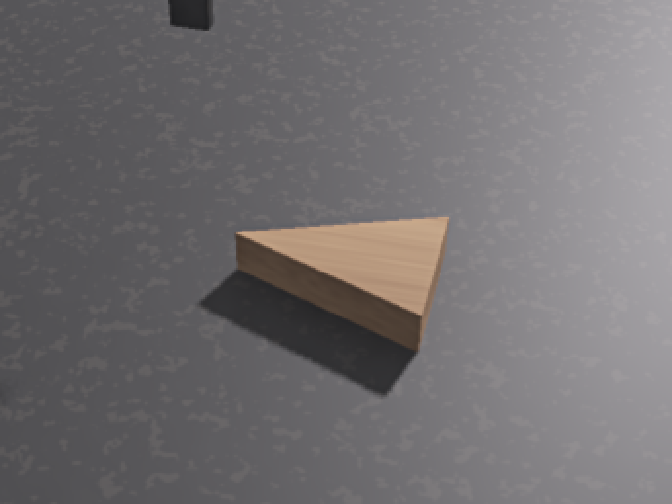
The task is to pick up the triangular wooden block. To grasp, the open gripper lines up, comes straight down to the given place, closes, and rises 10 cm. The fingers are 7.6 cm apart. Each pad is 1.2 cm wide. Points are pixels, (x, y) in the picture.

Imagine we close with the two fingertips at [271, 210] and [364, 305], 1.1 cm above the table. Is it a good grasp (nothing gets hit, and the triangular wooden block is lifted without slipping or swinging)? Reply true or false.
false
